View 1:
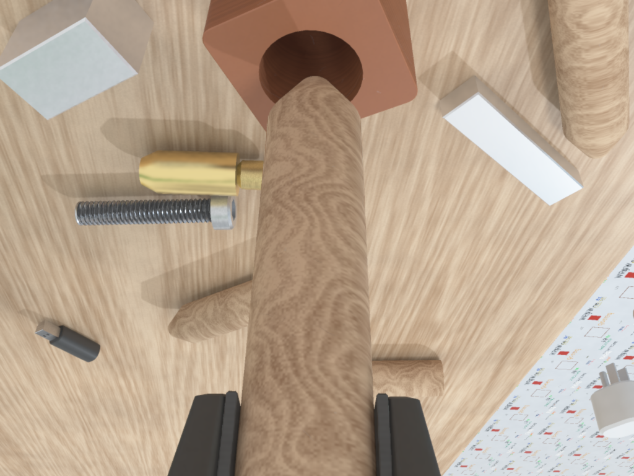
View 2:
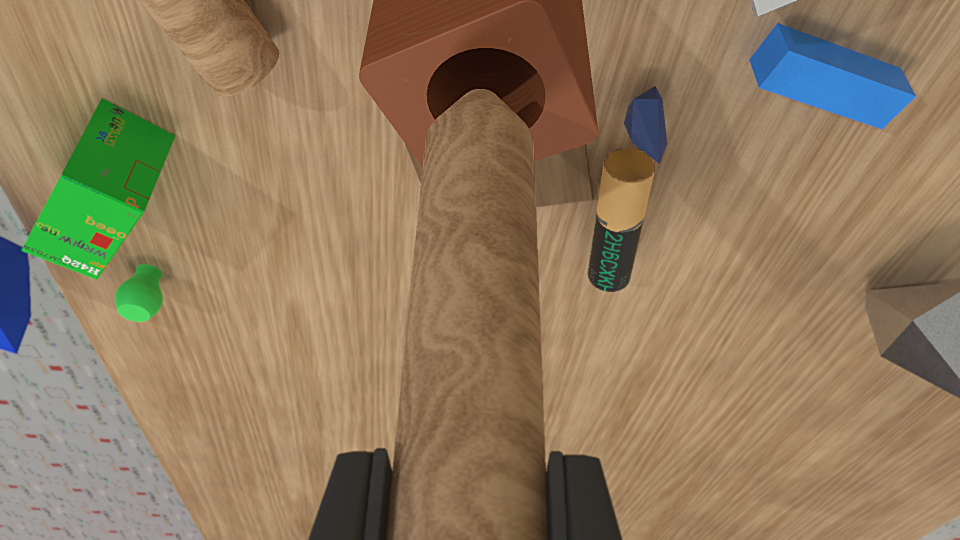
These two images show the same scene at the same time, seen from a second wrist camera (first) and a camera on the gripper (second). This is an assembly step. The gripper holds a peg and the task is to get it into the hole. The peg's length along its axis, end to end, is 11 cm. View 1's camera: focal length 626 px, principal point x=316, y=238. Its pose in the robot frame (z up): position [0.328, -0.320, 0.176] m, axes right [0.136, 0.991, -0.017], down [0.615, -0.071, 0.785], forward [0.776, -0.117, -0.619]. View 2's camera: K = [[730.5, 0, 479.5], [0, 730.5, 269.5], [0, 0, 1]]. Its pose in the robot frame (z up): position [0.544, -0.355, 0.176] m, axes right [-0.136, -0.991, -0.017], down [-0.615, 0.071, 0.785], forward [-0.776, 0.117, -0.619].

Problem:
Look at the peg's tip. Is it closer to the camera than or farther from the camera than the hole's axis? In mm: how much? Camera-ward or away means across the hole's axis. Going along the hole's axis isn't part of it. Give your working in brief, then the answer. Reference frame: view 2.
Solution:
View 2: leading end at x=480, y=104, hole at x=486, y=98
View 1: leading end at x=315, y=90, hole at x=310, y=75
Let g be the gap along the axis, d the offset away from view 2's camera, and s the offset to the right in view 2
s ≈ -1.2 mm
In view 2 it looks 1.4 mm out along the axis: 0.62 g + 0.78 d = 1.4
In view 1 it looks 3.7 mm out along the axis: 0.61 g - 0.8 d + 0.02 s = 3.7
Solving: g = 4.1 mm, d = -1.5 mm
So: 1.5 mm closer
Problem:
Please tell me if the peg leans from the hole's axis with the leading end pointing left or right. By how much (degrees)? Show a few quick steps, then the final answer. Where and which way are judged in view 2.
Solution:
Leading end at x=480, y=104
50 mm back along its center line: x=475, y=272
If it were straight, that would be at x=476, y=272
The difference has a component of 0.9 px left
At about 5.21 px/mm, that's 0.9 / 5.21 = 0.2 mm
Its rear end leans asin(0.2 / 50) = 0° that way
So: 0°
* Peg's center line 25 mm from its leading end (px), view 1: x=313, y=155
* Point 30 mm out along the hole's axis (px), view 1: x=308, y=153
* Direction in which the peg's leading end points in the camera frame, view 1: [0.01, -0.79, 0.62]
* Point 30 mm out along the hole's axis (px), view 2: x=484, y=188
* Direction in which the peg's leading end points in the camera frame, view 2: [0.02, -0.78, 0.62]
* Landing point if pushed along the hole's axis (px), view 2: x=480, y=93
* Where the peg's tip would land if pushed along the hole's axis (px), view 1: x=315, y=80
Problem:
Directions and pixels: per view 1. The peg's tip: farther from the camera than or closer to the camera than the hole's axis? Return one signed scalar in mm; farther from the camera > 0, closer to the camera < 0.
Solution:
1.5
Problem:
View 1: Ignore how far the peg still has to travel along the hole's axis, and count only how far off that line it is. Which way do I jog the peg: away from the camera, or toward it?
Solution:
toward
